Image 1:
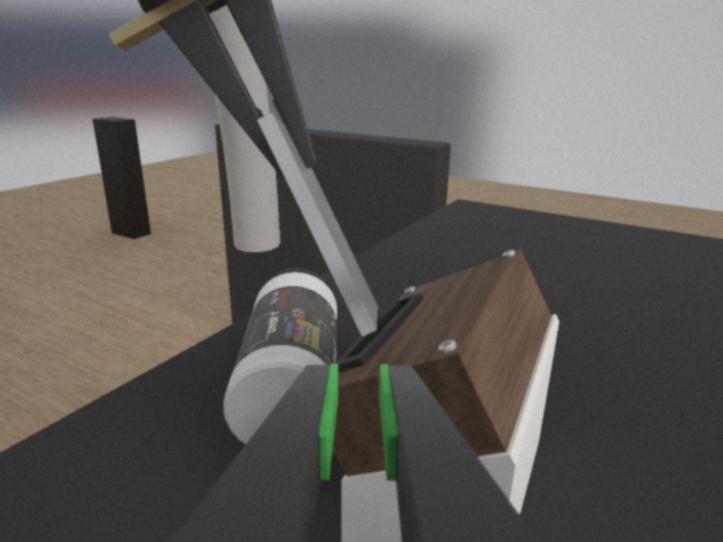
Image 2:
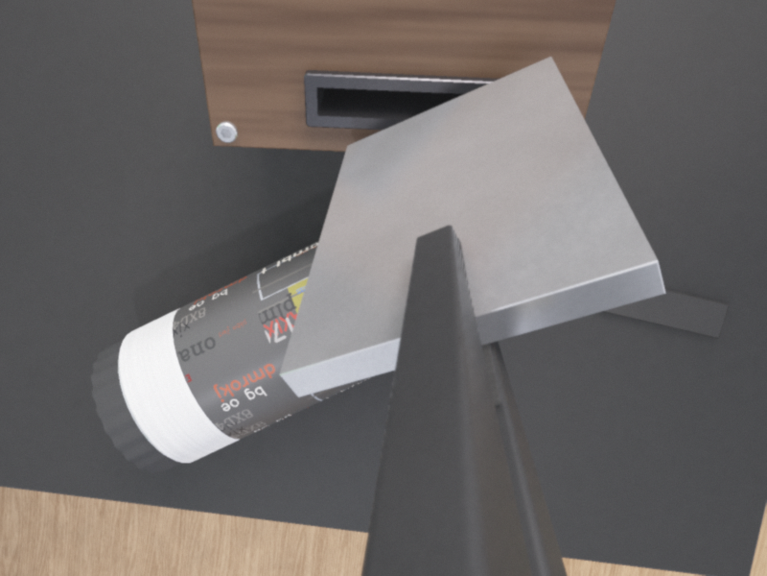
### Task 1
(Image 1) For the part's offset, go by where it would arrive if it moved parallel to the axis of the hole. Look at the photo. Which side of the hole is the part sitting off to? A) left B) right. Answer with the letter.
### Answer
A
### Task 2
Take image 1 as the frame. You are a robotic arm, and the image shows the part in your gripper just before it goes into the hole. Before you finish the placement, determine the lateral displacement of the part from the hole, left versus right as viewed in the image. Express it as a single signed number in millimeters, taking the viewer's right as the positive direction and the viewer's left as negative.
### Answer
-3.2 mm
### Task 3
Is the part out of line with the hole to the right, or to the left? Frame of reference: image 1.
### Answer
left
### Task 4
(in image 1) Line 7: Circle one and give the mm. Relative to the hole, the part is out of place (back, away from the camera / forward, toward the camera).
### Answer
Forward, toward the camera, 5.2 mm
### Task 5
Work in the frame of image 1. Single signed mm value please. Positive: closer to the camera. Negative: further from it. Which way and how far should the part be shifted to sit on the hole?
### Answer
-5.2
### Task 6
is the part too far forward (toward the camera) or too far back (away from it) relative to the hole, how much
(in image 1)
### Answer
too far forward, 5.2 mm
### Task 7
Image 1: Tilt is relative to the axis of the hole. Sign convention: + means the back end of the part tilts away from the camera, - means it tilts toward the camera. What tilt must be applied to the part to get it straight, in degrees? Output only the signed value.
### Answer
-3.6
